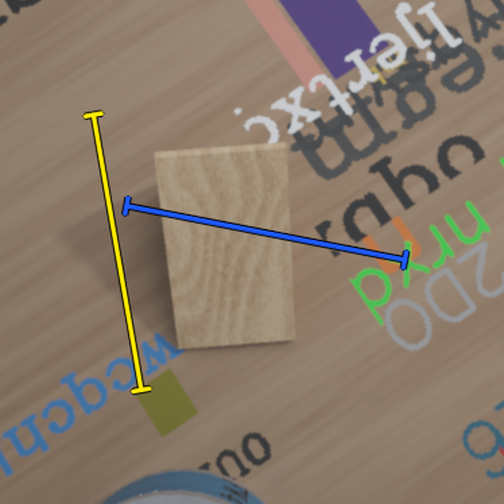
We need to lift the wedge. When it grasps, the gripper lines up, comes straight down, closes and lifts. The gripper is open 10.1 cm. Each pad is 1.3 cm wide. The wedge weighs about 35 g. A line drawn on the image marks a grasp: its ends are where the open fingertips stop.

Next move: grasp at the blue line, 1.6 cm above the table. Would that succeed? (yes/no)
yes
